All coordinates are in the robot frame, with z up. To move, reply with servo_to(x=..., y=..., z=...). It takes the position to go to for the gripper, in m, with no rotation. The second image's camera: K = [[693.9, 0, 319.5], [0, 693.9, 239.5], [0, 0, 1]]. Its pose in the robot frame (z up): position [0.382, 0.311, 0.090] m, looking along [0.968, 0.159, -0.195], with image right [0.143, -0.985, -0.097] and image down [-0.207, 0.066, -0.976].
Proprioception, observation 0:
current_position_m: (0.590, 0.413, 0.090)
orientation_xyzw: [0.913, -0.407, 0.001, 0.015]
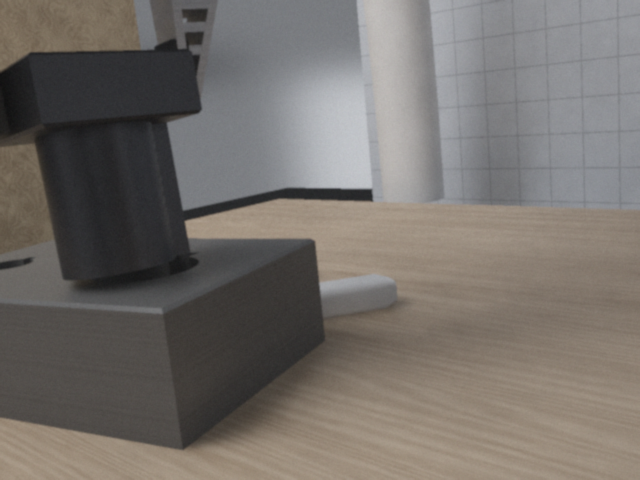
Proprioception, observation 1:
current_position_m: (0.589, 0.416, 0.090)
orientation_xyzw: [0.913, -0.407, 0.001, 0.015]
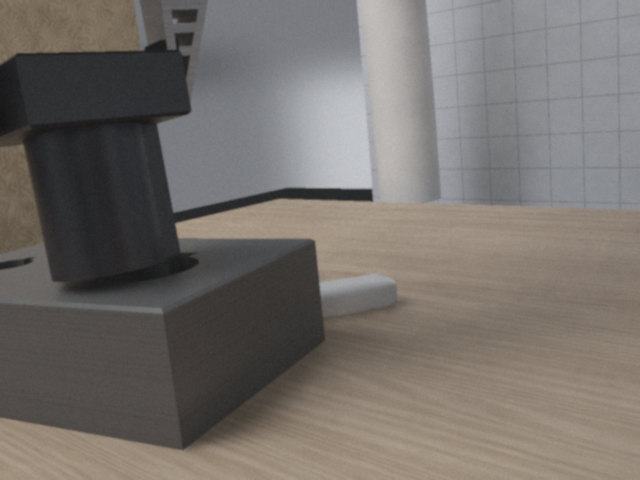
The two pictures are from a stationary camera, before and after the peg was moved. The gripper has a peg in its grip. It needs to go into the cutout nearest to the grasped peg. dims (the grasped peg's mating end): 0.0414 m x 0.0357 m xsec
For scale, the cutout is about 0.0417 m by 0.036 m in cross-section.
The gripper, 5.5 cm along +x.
servo_to(x=0.644, y=0.416, z=0.090)

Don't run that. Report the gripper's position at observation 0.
(0.590, 0.413, 0.090)

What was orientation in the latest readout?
[0.913, -0.407, 0.001, 0.015]
